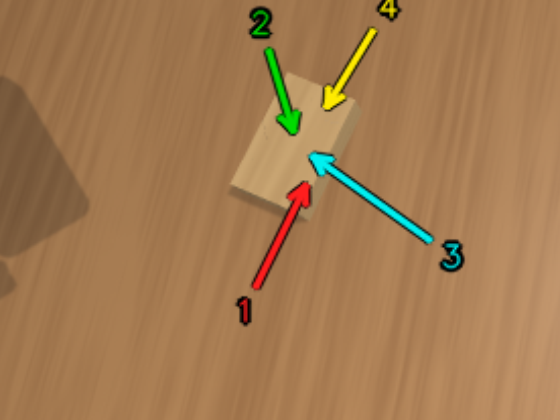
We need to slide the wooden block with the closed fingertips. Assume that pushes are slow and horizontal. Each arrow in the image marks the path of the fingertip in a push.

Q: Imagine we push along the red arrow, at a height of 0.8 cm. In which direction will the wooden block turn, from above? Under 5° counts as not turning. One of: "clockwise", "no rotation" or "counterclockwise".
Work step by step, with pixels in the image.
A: The push goes from (256, 286) to (305, 186).
In the image, it goes mostly up.
The center of mass is at (298, 146).
The push's line passes right of the center of mass.
Pushing up, right of the center of mass, turns it counterclockwise.
Answer: counterclockwise
